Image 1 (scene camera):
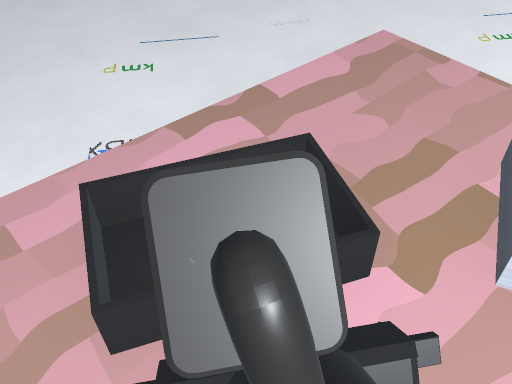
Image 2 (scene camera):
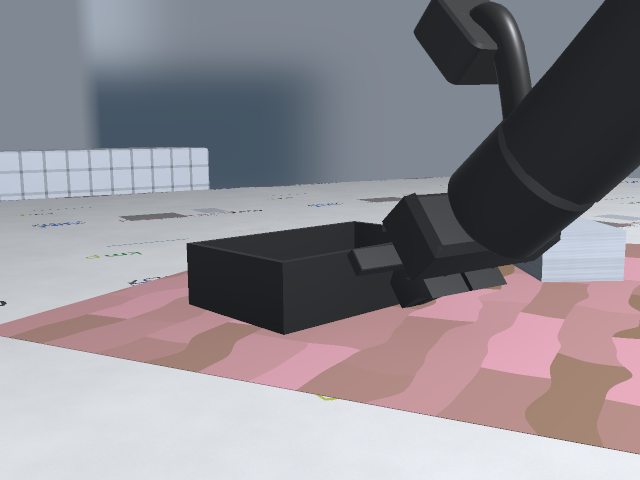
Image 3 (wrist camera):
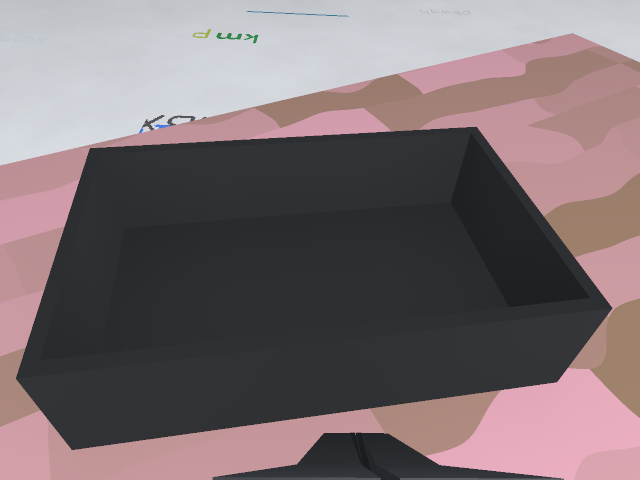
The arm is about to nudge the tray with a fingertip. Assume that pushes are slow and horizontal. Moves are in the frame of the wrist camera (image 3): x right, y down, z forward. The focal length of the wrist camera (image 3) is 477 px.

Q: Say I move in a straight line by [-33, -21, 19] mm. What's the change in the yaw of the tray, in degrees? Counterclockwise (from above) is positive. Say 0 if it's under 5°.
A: -14

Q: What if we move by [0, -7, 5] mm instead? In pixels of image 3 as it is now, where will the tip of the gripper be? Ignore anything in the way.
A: [353, 427]

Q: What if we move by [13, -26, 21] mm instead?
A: [395, 341]

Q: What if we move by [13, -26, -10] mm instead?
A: [415, 369]
